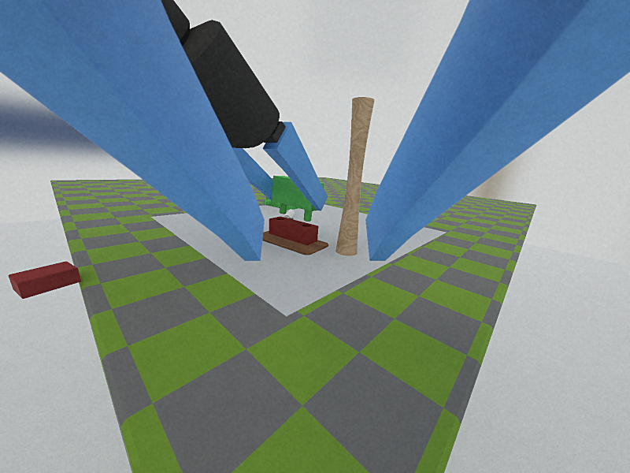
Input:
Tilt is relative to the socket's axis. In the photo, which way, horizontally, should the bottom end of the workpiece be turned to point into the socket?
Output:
Right
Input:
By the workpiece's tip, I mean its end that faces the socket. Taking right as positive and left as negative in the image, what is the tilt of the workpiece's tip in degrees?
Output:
-2°
